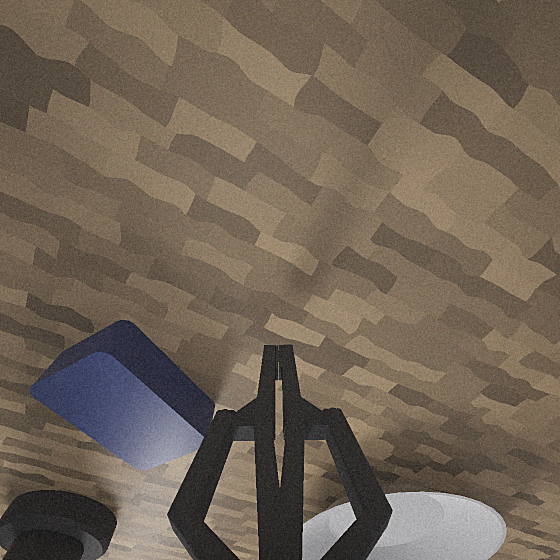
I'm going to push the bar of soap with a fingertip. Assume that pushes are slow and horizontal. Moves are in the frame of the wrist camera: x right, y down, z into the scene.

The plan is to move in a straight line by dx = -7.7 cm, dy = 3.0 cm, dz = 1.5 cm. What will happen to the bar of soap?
It slides along with almost no turn.

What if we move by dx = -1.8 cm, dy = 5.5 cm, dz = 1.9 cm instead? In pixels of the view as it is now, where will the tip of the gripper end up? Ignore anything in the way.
(247, 436)
